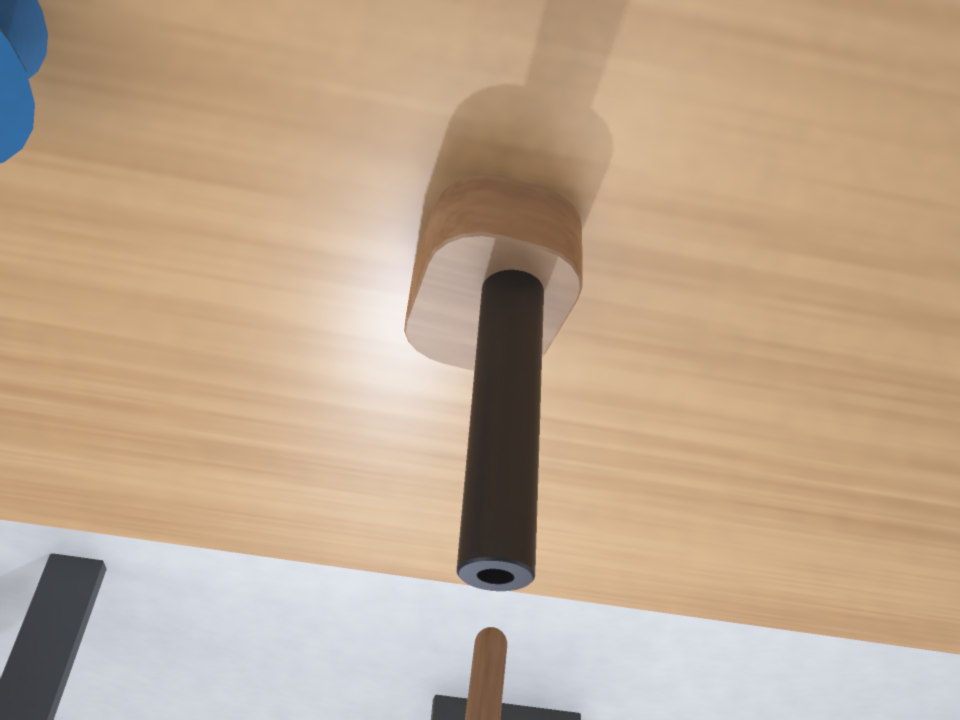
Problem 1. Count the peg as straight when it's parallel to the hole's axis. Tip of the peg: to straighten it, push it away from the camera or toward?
Toward

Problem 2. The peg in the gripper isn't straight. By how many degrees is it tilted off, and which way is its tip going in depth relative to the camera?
4°, tip away from the camera

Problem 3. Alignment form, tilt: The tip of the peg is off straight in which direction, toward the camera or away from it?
The tip is off straight by 4° away from the camera.

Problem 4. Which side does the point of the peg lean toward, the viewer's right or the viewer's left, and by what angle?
The viewer's right, 3°

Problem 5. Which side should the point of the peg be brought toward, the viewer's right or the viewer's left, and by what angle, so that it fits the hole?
The viewer's left, 3°

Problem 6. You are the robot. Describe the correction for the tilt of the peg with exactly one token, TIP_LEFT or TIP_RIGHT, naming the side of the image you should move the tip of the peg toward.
TIP_LEFT
